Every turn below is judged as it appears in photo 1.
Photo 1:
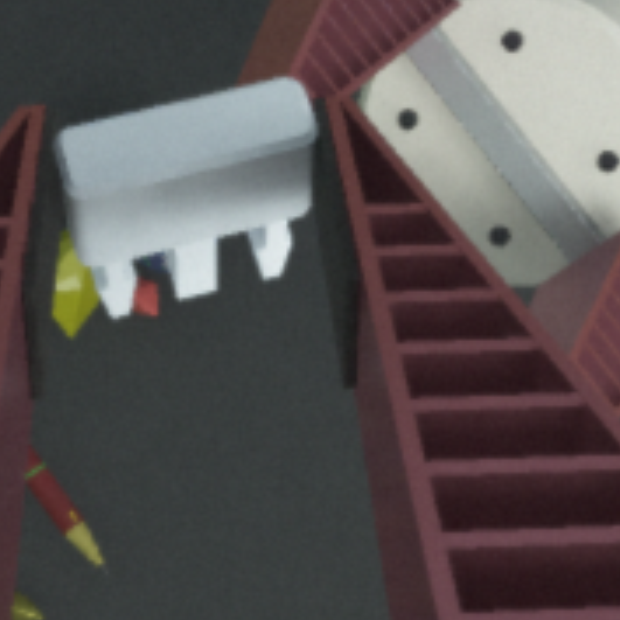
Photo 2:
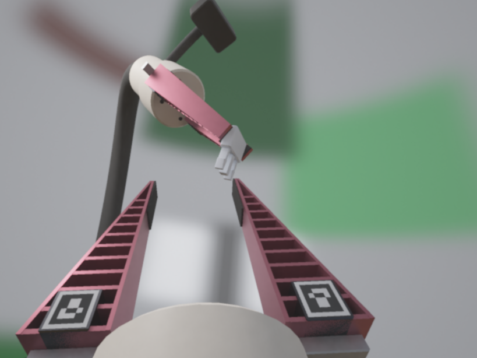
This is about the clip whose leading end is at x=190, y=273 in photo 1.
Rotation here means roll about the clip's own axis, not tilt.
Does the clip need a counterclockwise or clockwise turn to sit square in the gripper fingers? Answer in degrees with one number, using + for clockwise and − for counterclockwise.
14
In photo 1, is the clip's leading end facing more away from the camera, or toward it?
away
